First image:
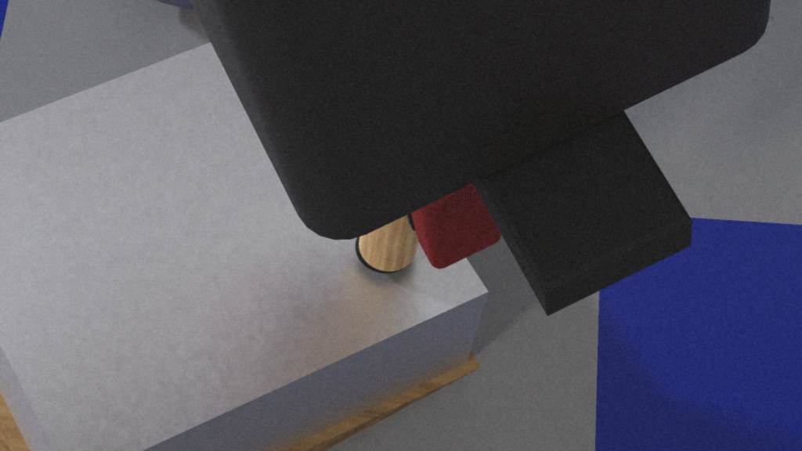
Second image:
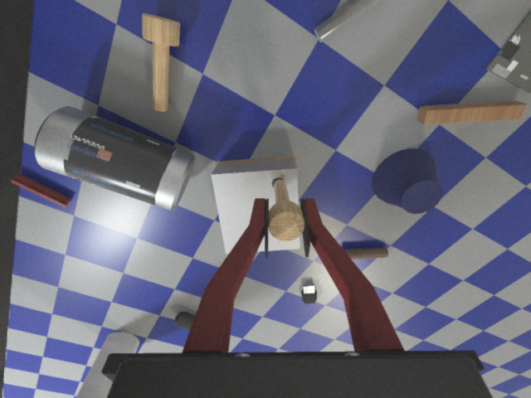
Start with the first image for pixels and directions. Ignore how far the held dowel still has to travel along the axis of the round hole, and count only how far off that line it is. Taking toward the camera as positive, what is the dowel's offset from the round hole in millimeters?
1.1 mm

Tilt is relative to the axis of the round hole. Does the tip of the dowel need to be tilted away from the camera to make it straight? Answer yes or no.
no
